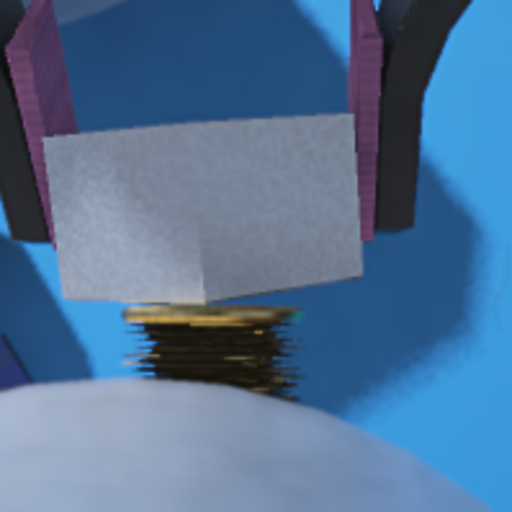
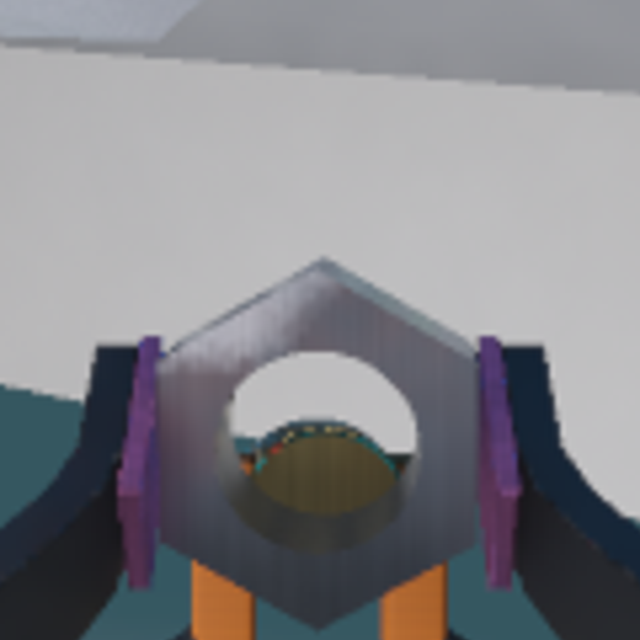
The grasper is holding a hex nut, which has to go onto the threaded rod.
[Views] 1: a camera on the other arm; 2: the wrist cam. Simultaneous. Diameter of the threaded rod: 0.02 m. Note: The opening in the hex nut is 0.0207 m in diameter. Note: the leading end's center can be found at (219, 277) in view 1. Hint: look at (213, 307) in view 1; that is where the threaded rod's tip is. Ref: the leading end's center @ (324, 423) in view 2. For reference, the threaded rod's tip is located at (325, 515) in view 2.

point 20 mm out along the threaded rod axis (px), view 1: (213, 115)
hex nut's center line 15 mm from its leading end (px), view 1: (207, 145)
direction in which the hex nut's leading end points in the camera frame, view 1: [0.07, 0.98, 0.20]
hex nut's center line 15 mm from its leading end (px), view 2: (318, 449)
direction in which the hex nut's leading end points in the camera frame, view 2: [0.05, -0.15, 0.99]
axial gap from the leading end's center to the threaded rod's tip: 3.7 mm
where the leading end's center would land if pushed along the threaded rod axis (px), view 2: (323, 423)
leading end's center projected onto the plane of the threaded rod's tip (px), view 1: (219, 308)
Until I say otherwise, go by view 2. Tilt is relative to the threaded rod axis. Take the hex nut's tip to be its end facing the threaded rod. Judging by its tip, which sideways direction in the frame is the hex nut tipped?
Right
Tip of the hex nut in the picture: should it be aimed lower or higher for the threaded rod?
lower
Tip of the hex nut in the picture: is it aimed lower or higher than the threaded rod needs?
higher
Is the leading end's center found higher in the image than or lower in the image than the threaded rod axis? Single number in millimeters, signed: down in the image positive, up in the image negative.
-10.3
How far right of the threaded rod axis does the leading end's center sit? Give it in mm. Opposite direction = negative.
-0.2
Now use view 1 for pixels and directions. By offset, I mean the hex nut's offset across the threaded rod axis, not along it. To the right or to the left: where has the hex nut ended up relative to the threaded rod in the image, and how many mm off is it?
To the right, 0.6 mm
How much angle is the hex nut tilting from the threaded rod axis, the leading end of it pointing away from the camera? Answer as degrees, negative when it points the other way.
+11
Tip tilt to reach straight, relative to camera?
11° toward the camera.
